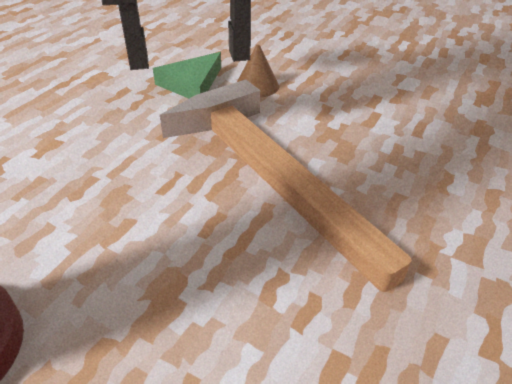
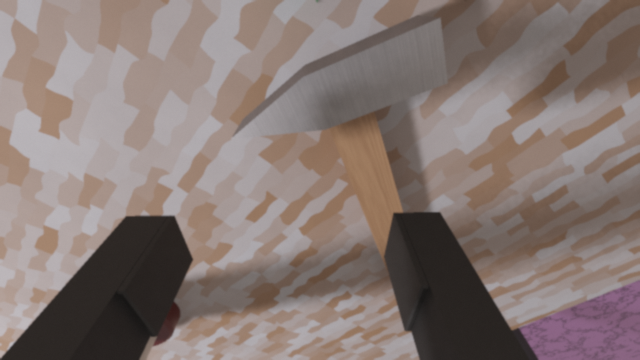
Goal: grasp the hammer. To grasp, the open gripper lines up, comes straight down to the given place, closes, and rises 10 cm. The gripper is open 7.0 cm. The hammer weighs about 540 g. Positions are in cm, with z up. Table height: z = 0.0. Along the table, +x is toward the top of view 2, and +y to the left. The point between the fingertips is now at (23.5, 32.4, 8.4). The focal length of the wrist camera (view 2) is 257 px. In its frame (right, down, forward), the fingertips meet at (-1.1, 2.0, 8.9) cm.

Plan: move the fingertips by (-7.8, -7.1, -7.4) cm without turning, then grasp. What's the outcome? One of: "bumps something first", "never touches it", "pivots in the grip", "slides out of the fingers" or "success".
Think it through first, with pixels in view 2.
Open fingertips: (350, 234) and (442, 233)
Their height above the table: 1.0 cm
Way in: clear.
The fingers overlap it by 1.0 cm from their tips.
Width at the pads: 3.5 cm
Once gripped, the pads press on it about 10° from head-on.
Weight: about 540 g
Center of mass: (355, 113), 10.2 cm horizontally from the middle of where it's gripped
That's more twist than the pads can resist.
Answer: pivots in the grip
